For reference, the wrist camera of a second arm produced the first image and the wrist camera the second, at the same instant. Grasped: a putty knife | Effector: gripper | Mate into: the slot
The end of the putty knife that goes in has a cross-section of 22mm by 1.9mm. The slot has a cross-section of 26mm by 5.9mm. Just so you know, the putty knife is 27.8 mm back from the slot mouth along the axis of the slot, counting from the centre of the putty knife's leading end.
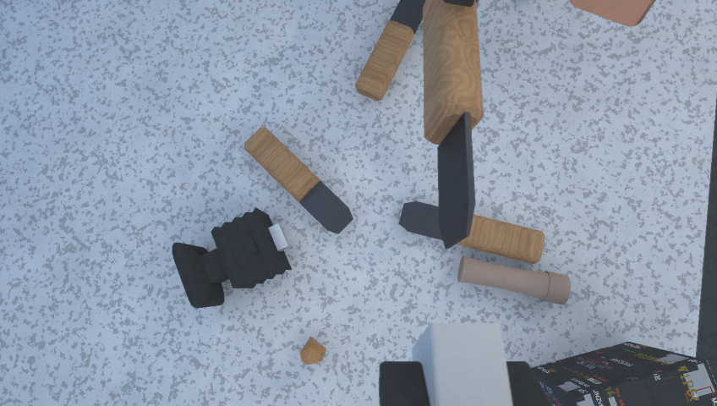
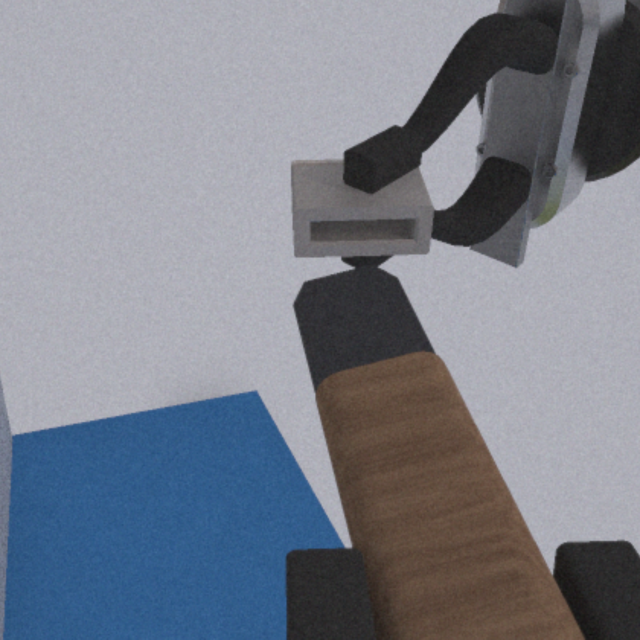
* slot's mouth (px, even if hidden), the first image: (449, 338)
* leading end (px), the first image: (456, 242)
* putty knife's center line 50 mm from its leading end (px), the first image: (451, 96)
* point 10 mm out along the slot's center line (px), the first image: (445, 296)
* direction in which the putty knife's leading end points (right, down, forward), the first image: [-0.05, 0.93, -0.35]
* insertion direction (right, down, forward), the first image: [0.00, 0.89, -0.46]
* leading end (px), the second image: (338, 274)
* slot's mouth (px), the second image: (362, 232)
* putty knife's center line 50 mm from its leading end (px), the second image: (400, 442)
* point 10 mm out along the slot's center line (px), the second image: (367, 254)
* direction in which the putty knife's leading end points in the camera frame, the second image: [-0.13, -0.53, 0.84]
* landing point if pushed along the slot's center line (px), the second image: (329, 210)
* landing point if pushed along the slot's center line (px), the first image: (468, 343)
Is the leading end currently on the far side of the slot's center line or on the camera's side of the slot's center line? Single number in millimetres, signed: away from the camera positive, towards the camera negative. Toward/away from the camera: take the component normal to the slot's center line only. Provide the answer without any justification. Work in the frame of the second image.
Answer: -7.8
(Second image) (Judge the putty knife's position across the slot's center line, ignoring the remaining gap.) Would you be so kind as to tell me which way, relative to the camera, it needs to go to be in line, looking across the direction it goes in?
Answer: Away from the camera
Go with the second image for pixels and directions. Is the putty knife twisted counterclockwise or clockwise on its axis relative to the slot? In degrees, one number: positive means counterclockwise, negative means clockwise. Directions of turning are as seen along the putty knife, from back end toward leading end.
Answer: 11
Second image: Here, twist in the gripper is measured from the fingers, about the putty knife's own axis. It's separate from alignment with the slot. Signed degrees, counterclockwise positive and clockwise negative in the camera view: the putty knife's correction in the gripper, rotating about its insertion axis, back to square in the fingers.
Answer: -11°
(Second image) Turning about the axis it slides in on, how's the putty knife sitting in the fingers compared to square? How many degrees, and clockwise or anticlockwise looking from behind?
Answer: 11 degrees anticlockwise
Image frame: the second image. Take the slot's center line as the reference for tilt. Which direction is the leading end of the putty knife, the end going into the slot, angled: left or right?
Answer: left
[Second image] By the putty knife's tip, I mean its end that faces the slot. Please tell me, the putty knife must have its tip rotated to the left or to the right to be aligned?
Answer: To the right.
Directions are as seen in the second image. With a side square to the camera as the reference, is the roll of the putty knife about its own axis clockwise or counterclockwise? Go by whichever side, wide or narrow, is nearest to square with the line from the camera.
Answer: clockwise
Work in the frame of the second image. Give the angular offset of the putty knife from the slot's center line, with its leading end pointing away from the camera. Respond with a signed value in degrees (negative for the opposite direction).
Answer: 2
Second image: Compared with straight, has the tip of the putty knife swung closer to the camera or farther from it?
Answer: farther
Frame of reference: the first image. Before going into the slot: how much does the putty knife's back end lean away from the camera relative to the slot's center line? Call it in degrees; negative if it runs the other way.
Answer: -6
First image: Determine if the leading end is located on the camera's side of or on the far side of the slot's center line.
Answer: far side
